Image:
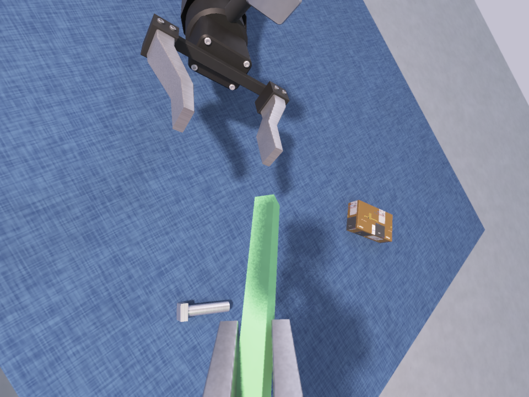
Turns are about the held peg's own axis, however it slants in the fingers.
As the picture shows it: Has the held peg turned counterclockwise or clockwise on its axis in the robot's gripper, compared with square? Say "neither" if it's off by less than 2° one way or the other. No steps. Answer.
Counterclockwise
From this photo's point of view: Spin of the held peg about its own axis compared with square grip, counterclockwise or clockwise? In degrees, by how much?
Counterclockwise, 17°
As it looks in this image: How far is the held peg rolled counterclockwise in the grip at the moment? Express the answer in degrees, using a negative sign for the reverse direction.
17
